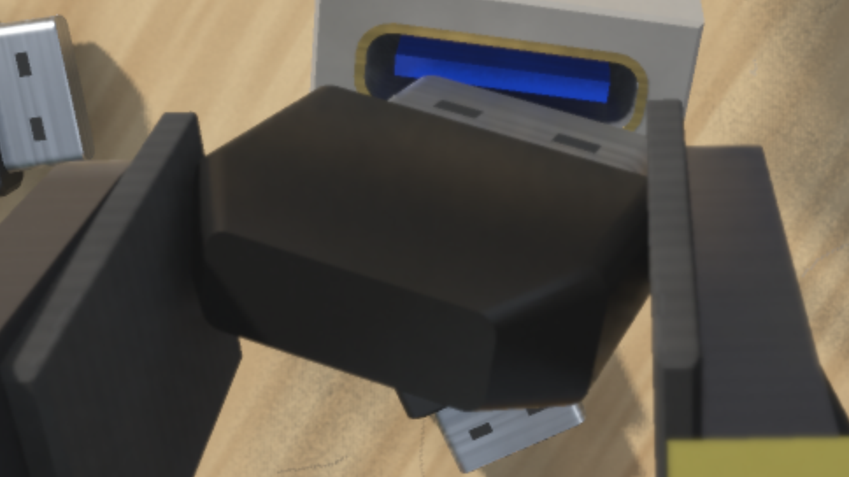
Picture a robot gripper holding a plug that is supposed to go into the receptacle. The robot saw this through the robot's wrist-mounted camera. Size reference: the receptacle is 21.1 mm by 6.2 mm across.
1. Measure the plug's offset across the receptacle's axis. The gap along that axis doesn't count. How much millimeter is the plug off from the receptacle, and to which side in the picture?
2.9 mm to the right
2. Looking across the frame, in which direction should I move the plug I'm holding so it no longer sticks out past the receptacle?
To the left.
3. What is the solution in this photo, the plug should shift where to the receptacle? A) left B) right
A
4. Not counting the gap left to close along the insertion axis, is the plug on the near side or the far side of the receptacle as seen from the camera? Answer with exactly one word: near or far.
far
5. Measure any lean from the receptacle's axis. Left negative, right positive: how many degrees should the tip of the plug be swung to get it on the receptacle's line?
-18°
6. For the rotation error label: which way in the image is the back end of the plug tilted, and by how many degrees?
Left, 18°
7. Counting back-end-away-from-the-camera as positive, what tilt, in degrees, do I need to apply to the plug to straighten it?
7 degrees
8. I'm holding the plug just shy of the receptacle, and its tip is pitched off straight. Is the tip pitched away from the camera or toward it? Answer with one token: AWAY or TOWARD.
AWAY
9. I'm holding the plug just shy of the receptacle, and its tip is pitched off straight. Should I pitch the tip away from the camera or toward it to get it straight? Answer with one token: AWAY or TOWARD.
TOWARD
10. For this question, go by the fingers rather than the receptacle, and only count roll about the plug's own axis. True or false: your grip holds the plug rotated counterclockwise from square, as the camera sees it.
False
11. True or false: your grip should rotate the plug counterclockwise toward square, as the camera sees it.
True
